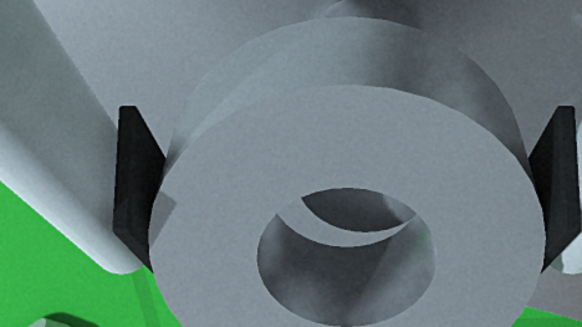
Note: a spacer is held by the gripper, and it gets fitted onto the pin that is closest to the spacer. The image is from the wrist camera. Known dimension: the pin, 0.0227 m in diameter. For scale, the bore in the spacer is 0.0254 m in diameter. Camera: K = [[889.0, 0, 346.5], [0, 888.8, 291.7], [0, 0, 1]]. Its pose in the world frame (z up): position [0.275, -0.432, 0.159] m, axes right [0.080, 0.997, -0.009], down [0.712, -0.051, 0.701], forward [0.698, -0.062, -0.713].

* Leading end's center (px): [346, 183]
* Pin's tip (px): [366, 178]
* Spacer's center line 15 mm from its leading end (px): [346, 243]
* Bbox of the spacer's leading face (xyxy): [170, 16, 523, 312]
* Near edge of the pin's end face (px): [366, 118]
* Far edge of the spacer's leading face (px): [347, 312]
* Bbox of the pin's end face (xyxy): [295, 118, 437, 232]
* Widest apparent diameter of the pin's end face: 142 px
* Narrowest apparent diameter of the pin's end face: 114 px
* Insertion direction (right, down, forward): [0.01, -0.70, 0.71]
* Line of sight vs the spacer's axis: 35°
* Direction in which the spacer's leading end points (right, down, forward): [0.00, -0.66, 0.75]
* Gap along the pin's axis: 2 mm
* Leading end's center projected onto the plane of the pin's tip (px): [347, 174]
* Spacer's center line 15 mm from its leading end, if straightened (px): [346, 247]

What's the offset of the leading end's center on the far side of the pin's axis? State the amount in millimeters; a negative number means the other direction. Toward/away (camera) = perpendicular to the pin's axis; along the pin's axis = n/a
-1

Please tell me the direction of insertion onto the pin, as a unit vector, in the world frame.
[0.00, 0.00, -1.00]

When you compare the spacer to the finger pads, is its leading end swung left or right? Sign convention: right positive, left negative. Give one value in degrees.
0

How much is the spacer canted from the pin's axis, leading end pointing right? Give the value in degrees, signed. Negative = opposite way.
-1

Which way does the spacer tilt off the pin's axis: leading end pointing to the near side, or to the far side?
Far side

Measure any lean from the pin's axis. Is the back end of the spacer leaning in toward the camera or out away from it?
toward

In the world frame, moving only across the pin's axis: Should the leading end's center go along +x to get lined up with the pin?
Yes

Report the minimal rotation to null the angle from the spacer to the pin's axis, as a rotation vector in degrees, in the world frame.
[1, 3, 0]

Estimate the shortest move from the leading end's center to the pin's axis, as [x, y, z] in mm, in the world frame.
[1.0, 3.0, 0.0]
